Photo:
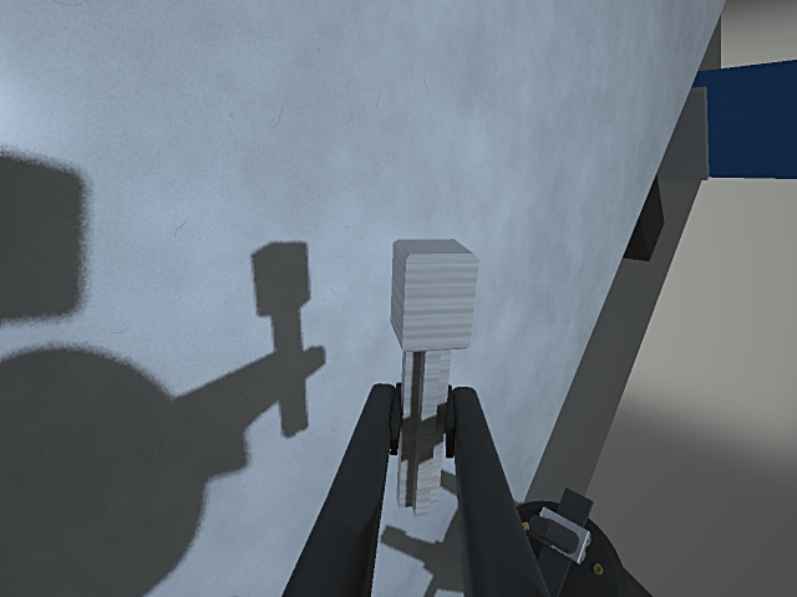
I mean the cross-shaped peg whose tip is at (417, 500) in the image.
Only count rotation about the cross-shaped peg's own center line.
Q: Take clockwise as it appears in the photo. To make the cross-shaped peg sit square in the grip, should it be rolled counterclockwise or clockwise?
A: clockwise
